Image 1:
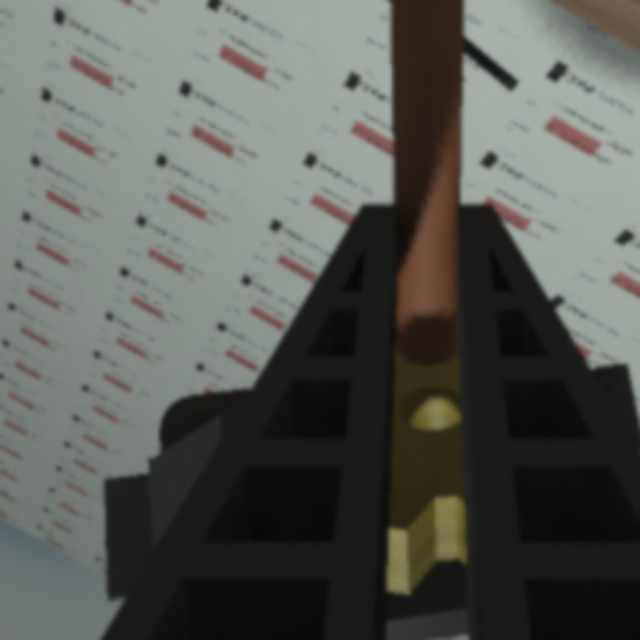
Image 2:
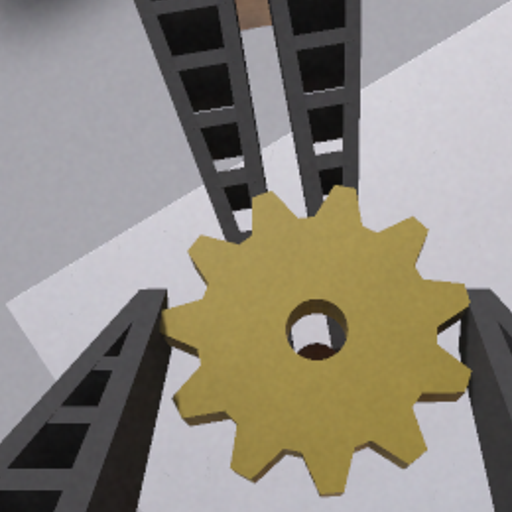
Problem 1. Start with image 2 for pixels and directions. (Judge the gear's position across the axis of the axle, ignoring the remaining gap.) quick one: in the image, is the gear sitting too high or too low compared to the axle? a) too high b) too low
a

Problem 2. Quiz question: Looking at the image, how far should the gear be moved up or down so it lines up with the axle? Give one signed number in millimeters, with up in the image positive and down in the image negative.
-3.8 mm

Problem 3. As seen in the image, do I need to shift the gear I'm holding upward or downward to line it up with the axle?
downward

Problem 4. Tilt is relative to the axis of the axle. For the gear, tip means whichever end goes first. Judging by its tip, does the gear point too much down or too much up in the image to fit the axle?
down
